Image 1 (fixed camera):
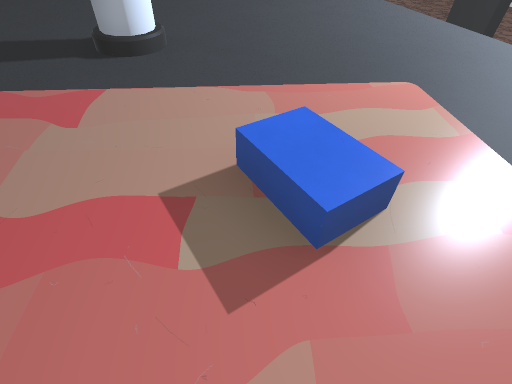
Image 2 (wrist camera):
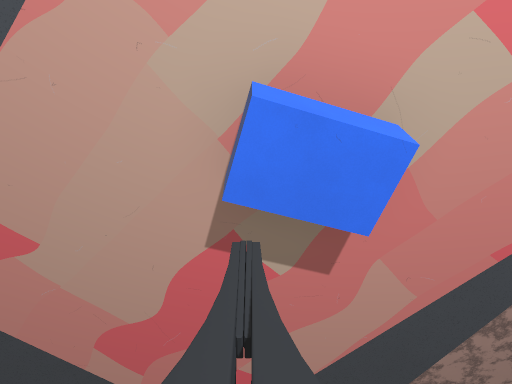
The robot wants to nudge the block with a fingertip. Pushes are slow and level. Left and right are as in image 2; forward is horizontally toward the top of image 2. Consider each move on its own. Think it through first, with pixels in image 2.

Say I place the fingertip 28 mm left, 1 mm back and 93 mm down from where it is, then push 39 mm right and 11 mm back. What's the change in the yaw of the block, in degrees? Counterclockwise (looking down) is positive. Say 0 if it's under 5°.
Center of mass: (312, 161)
Path: (195, 136) to (270, 156)
Looking along the push, its line passes 1 mm right of the center of mass.
That leaves almost no lever to turn it.
Answer: 0

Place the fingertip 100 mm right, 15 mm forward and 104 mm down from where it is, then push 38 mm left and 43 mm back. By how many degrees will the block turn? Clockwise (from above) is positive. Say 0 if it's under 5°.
Center of mass: (312, 161)
Path: (441, 99) to (356, 174)
Looking along the push, its line passes 26 mm left of the center of mass.
Pushing on the left turns it clockwise.
Answer: 34

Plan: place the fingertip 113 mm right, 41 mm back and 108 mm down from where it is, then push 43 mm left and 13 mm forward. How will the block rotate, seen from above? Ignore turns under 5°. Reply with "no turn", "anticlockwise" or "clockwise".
Center of mass: (312, 161)
Path: (435, 189) to (367, 170)
Looking along the push, its line passes 1 mm right of the center of mass.
That leaves almost no lever to turn it.
Answer: no turn
